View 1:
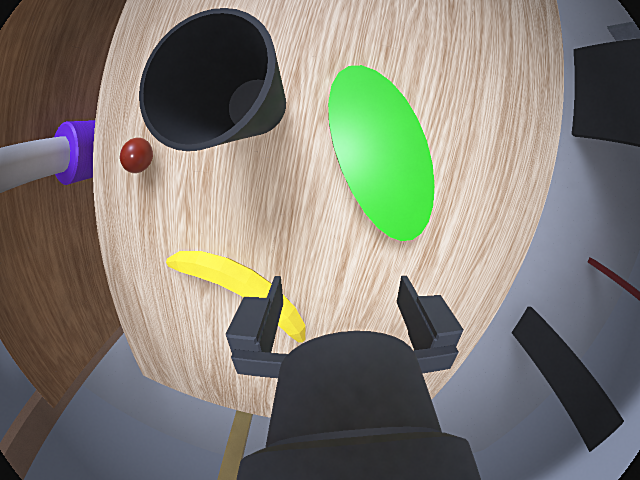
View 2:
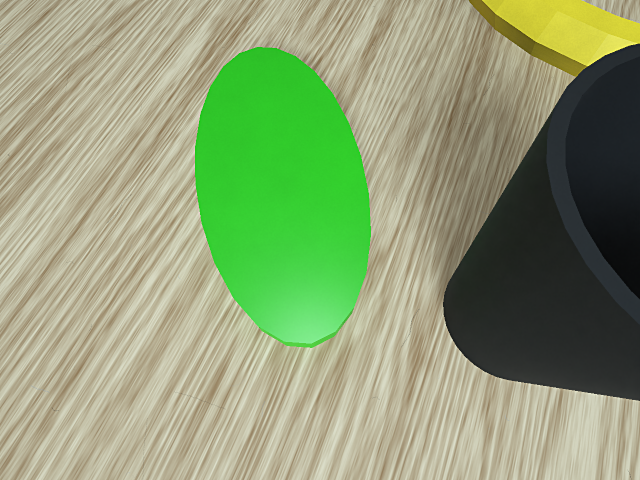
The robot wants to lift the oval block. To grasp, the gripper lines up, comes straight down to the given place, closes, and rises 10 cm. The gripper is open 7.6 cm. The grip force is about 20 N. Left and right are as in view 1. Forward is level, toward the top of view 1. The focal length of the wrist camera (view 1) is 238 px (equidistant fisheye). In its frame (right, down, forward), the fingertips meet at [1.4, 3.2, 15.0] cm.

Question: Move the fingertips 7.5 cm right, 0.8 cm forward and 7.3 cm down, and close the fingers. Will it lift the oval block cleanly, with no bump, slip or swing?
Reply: No.

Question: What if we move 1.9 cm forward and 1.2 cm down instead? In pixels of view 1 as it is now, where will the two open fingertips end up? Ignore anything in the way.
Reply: [283, 256] and [397, 256]

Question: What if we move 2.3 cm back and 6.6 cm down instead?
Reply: [295, 271] and [376, 270]
